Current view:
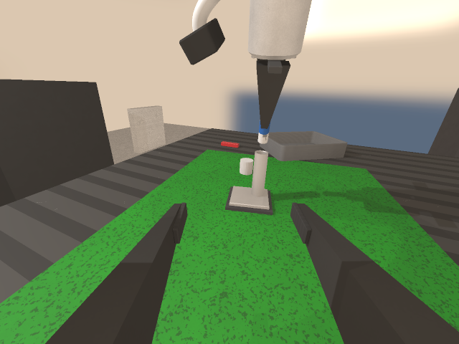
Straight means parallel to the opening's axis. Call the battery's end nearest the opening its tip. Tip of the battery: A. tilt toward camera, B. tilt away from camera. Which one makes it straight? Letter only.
A
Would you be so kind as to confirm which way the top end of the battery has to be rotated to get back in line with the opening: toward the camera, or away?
Away
